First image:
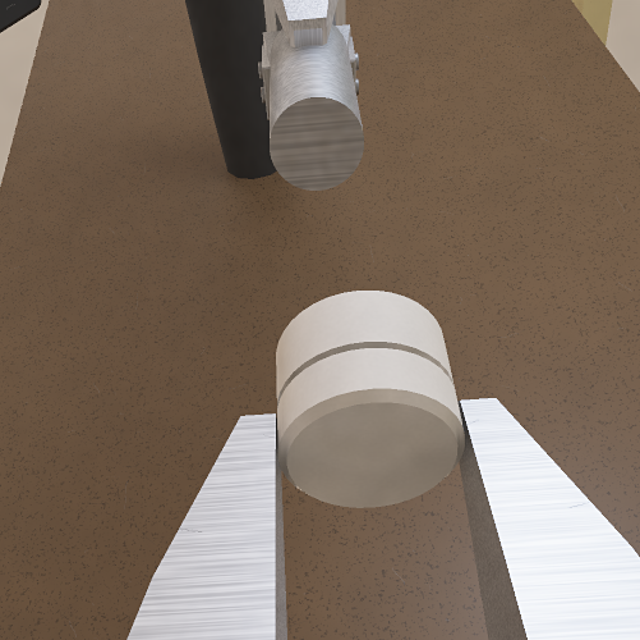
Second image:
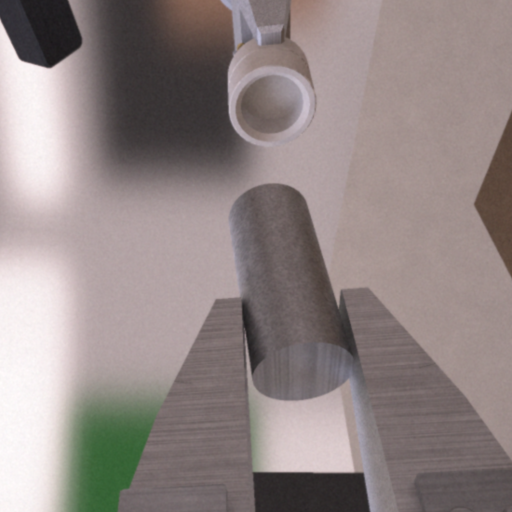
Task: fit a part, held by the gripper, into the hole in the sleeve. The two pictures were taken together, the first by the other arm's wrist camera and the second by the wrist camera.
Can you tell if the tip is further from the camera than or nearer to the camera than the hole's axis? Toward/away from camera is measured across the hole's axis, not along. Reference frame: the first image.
nearer
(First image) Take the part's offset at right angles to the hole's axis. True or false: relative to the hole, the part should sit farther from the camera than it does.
True
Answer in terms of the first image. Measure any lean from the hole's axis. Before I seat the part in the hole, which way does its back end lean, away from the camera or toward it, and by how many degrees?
Away from the camera, by 4.5 degrees.
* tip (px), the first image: (316, 146)
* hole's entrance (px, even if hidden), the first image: (359, 355)
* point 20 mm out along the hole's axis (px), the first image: (351, 284)
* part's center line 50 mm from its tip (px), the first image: (309, 62)
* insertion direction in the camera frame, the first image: [0.03, 0.79, -0.61]
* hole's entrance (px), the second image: (272, 108)
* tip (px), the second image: (268, 216)
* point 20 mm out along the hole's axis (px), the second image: (276, 141)
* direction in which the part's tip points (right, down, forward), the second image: [-0.09, -0.77, 0.63]
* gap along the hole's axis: 62.5 mm
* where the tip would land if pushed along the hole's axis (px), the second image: (256, 97)
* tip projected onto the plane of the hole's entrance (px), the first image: (333, 335)
